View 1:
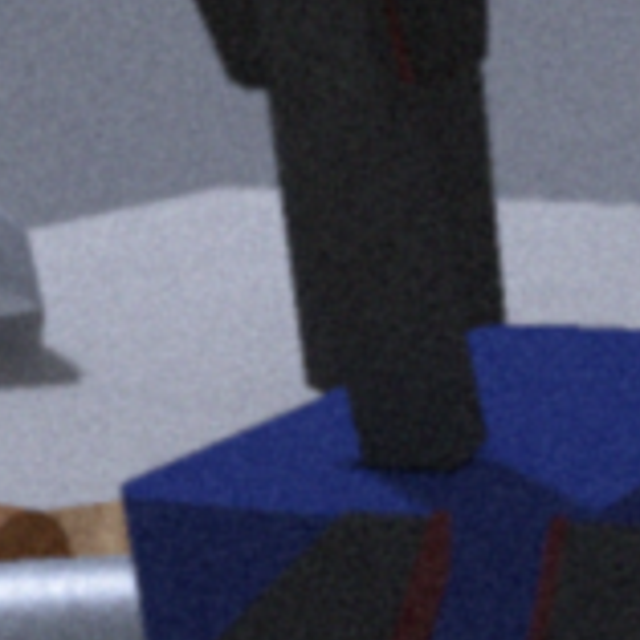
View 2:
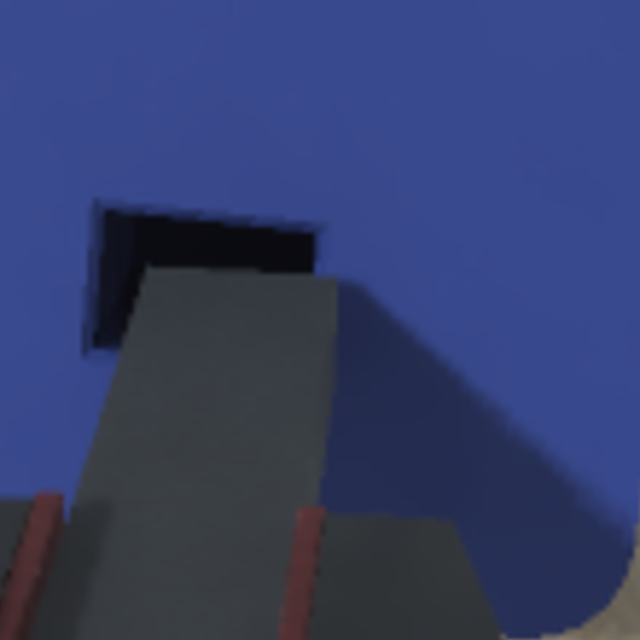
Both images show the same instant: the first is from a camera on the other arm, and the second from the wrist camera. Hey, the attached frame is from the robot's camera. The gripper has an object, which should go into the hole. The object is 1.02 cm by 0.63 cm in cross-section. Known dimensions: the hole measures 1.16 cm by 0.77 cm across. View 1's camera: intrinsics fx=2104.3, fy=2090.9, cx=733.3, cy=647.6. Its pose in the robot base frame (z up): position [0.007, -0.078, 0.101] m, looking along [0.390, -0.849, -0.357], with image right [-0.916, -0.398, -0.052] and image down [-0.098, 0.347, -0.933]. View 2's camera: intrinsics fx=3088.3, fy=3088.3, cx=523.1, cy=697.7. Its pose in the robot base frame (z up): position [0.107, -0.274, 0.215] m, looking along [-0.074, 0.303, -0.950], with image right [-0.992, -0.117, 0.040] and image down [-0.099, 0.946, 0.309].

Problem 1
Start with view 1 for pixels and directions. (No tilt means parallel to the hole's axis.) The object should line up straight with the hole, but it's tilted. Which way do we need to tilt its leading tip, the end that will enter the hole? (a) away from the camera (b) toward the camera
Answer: b

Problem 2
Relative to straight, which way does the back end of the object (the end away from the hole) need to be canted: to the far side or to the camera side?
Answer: Far side

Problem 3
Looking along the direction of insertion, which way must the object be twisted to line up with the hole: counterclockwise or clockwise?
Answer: clockwise

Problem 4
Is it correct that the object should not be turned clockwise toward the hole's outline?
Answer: No

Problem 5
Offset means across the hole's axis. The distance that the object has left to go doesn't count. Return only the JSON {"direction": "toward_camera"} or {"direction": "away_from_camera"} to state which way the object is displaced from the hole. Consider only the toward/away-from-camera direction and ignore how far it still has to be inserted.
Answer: {"direction": "toward_camera"}

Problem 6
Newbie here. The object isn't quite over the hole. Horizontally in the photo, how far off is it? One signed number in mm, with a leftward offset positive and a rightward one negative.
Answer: -1.2 mm

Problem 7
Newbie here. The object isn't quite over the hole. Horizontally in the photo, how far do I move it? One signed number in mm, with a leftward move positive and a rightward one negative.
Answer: +1.2 mm

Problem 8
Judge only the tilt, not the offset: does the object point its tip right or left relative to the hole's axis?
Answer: right

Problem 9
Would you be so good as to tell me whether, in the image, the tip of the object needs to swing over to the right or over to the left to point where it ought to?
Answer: It needs to swing 6° over to the left.

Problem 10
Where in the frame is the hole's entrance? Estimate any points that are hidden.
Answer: (415, 458)

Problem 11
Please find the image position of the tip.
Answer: (427, 456)

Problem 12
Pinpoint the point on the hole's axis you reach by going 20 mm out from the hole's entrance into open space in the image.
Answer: (391, 248)

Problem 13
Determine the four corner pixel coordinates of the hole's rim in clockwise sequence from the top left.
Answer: (340, 466), (384, 444), (488, 451), (447, 474)

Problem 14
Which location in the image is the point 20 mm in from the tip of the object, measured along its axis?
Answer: (381, 253)

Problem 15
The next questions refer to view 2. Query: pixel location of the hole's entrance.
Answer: (204, 293)

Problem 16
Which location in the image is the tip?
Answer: (242, 323)

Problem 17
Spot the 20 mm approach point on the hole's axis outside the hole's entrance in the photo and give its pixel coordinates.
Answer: (180, 370)

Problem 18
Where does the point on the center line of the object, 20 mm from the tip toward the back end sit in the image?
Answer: (210, 466)

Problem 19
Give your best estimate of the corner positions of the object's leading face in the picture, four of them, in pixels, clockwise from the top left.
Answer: (157, 271), (329, 281), (326, 373), (156, 364)

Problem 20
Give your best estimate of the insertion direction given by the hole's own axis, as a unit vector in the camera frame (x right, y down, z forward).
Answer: [-0.04, -0.31, 0.95]

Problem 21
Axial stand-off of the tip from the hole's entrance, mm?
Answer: 0.7 mm

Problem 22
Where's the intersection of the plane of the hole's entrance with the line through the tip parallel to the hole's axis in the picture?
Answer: (243, 320)

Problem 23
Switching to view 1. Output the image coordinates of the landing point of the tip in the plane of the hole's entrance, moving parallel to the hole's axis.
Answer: (428, 463)

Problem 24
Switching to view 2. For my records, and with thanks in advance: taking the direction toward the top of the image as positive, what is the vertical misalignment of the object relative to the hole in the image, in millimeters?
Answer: -1.5 mm

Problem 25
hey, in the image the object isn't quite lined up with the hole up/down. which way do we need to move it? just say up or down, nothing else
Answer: up
